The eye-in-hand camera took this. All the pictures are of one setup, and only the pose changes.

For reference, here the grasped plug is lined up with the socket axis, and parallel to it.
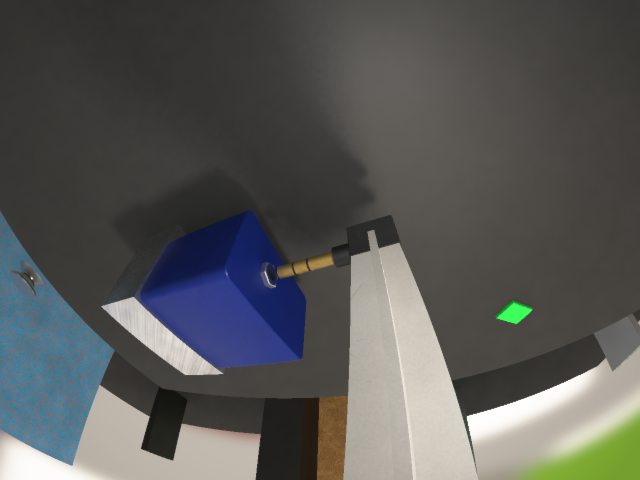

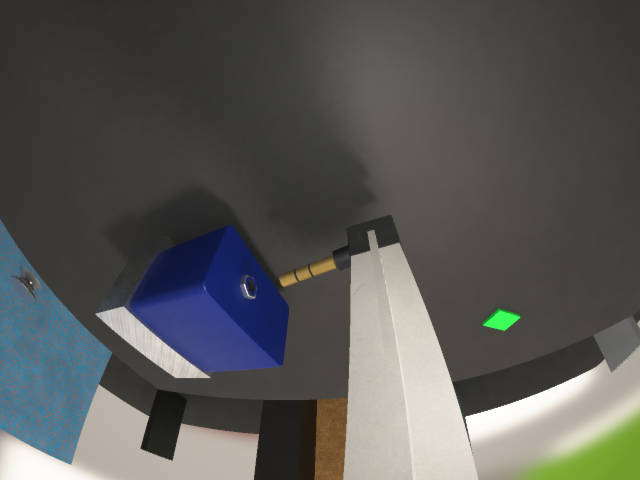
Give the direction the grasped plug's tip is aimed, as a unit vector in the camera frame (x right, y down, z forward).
[-0.90, 0.36, 0.24]

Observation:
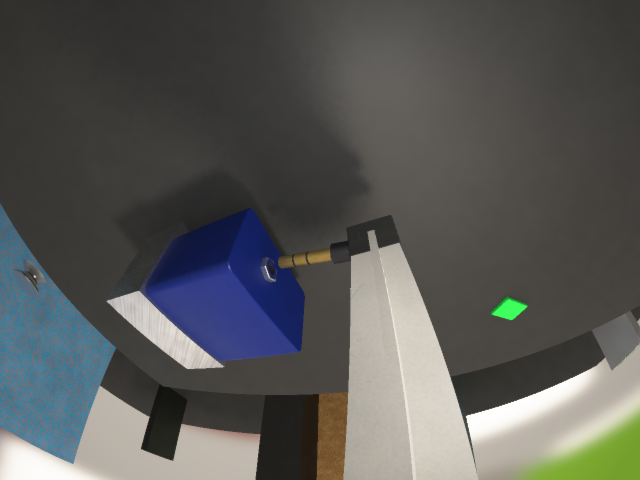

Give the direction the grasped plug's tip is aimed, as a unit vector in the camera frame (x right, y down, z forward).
[-0.91, 0.17, 0.37]
